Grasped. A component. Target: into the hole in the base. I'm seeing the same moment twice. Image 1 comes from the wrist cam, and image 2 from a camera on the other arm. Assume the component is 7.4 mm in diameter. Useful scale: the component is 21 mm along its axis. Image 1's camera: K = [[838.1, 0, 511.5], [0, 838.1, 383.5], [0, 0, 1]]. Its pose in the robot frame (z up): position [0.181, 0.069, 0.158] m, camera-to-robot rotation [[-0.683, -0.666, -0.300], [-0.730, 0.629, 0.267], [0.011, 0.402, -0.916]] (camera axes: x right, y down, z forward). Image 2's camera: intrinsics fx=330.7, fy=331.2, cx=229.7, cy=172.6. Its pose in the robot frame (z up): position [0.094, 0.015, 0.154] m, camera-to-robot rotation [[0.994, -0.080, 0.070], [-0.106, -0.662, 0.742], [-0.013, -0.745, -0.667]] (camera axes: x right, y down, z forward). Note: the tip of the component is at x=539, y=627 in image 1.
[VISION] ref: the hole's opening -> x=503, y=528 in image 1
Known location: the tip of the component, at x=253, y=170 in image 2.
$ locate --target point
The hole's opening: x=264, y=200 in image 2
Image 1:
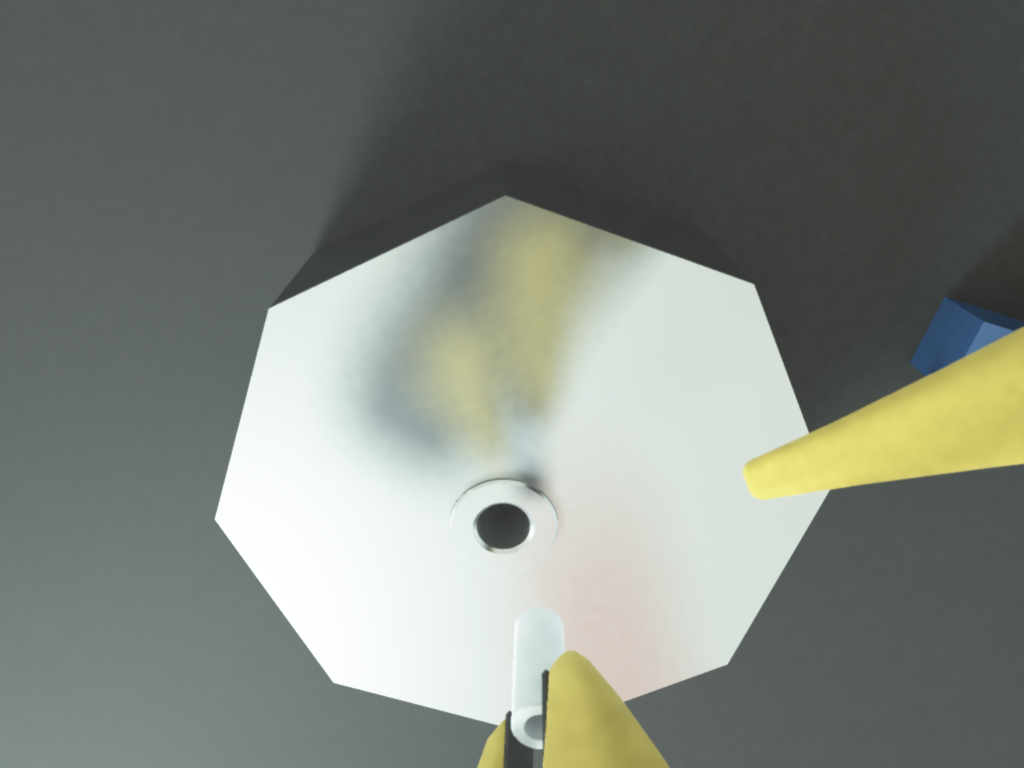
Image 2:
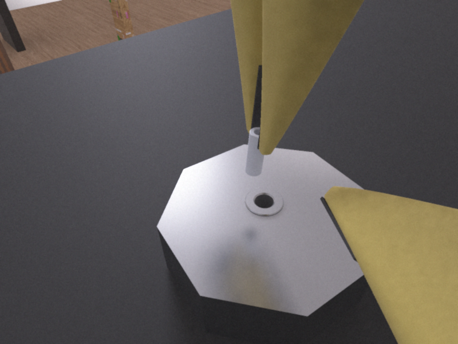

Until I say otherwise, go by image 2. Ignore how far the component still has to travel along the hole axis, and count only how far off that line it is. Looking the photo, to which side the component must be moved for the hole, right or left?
Right
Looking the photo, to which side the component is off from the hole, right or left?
Left
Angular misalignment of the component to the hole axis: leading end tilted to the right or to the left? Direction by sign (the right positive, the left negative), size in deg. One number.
-4
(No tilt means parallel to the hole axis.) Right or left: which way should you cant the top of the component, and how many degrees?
Left, 4 degrees
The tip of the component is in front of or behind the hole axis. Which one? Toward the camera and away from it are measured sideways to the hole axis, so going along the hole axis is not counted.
In front
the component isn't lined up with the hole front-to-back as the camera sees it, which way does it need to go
back, away from the camera
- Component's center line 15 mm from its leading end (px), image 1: x=539, y=695
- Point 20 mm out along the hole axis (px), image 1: x=503, y=602
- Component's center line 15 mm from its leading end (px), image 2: x=257, y=143
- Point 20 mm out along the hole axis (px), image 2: x=266, y=169
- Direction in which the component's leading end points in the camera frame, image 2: [-0.06, 0.74, 0.67]
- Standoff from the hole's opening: 21.4 mm
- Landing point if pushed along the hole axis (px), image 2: x=251, y=203
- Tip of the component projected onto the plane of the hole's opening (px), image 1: x=534, y=546
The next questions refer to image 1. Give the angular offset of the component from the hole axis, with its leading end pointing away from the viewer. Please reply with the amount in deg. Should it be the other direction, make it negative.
+4
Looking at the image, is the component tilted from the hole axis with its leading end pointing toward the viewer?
No
